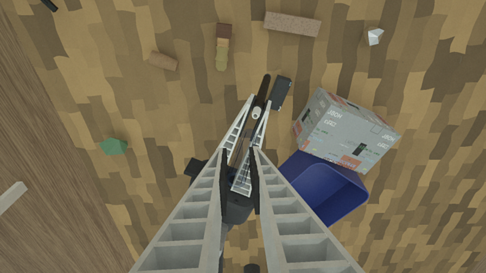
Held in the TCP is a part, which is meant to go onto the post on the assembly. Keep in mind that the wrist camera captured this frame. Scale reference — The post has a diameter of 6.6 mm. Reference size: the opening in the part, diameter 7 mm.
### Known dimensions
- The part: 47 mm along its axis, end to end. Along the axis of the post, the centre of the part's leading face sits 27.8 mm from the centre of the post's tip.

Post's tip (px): (255, 116)
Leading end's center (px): (250, 135)
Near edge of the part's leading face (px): (252, 128)
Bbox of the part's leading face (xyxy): [242, 128, 257, 141]
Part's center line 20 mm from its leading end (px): (244, 151)
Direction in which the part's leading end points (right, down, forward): [0.19, -0.52, 0.84]
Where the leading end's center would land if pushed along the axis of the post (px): (255, 118)
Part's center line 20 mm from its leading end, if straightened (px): (245, 150)
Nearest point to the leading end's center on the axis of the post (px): (250, 132)
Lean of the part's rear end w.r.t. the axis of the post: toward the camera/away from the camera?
Away
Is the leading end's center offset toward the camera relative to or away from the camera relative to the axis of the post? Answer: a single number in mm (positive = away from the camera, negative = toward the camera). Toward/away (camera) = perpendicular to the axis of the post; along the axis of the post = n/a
2.4
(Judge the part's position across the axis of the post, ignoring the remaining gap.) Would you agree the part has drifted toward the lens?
No
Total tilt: 4 degrees
